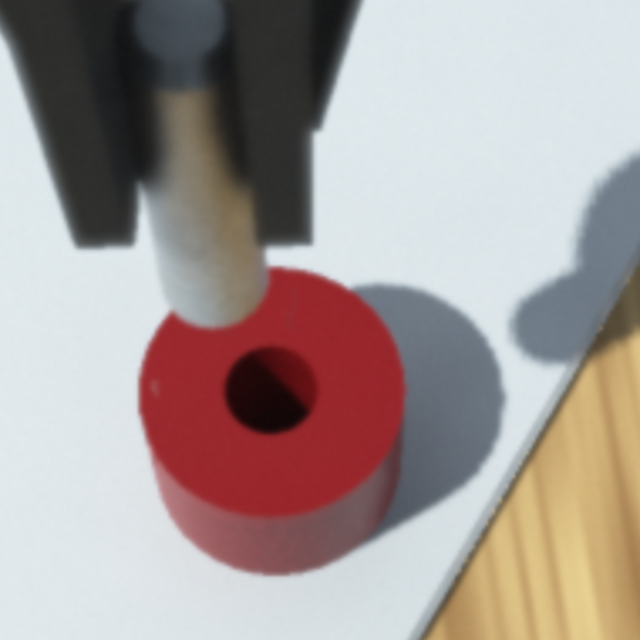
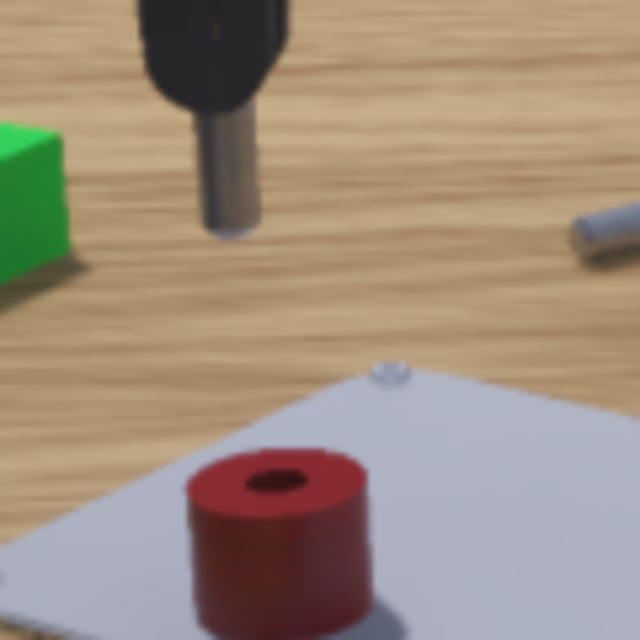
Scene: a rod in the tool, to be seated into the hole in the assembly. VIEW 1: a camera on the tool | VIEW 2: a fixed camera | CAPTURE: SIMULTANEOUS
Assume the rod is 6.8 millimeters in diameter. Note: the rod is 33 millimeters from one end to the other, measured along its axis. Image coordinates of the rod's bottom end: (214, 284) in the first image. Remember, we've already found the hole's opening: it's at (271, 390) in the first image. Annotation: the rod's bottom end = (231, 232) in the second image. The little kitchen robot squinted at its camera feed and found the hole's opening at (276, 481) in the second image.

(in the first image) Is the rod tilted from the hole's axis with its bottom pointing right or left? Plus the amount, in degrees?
0°

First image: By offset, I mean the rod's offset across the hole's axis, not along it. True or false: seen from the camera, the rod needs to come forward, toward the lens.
False

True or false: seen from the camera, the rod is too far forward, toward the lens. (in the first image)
True

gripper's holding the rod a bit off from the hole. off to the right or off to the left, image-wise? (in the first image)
to the left

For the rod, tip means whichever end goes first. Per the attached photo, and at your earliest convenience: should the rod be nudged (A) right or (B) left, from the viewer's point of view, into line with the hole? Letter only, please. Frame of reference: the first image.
A
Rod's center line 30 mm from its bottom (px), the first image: (183, 50)
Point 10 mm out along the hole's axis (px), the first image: (266, 340)
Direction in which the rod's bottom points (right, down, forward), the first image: [0.03, 0.28, 0.96]
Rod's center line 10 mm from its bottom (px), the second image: (225, 147)
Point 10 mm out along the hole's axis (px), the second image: (271, 398)
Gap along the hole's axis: 28.9 mm
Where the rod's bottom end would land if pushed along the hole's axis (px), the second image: (247, 472)
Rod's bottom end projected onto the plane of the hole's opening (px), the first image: (236, 437)

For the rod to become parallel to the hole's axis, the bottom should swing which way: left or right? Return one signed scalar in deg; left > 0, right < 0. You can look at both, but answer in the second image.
0
